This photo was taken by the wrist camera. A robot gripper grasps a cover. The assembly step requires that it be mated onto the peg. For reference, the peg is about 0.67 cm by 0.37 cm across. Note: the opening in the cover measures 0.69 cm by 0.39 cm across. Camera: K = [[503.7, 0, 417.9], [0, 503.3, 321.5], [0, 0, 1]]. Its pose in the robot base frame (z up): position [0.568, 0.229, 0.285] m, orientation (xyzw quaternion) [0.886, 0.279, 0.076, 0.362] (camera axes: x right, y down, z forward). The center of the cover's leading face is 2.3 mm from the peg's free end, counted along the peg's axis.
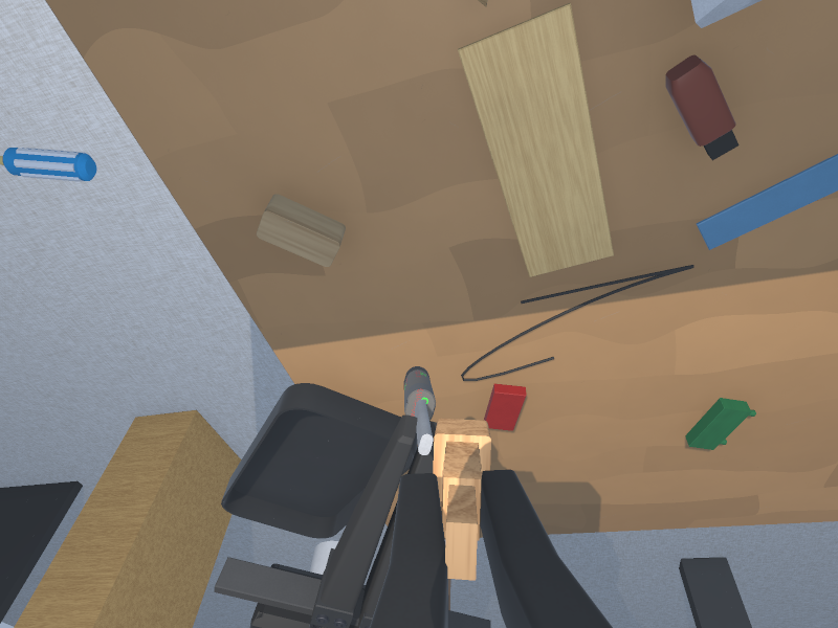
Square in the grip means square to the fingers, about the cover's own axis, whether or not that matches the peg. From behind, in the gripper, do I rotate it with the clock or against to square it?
against

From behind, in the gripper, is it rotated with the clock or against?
with

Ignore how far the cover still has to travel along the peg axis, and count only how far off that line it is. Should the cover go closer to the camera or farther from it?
Closer

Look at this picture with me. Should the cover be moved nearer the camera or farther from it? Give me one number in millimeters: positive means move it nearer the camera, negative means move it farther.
+3.2 mm

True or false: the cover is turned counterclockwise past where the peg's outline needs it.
True

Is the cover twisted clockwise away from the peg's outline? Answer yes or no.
No

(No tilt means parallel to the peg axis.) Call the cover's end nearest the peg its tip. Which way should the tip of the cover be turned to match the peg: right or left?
Left

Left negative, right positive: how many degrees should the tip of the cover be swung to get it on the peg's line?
-6.2°

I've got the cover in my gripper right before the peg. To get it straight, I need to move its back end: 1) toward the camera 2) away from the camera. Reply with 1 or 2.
2

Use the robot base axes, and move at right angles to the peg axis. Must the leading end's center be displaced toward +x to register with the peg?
no

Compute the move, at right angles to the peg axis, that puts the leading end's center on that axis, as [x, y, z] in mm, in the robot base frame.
[-9.3, -5.3, 0.6]

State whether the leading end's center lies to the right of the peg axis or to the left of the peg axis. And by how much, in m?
0.0102 m right

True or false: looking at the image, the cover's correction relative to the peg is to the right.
False

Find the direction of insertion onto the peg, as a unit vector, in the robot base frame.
[0.28, -0.57, -0.77]

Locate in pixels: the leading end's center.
(461, 449)

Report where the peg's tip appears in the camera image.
(425, 444)

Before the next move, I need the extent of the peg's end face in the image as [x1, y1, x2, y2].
[418, 434, 433, 455]

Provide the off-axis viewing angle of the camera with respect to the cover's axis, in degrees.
16.7

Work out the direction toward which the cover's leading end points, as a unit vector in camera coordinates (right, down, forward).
[0.09, -0.04, 1.00]

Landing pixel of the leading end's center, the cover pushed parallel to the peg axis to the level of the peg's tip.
(460, 446)

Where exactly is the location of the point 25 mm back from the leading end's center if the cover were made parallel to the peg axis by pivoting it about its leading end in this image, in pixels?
(473, 482)

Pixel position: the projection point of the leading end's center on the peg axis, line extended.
(426, 447)
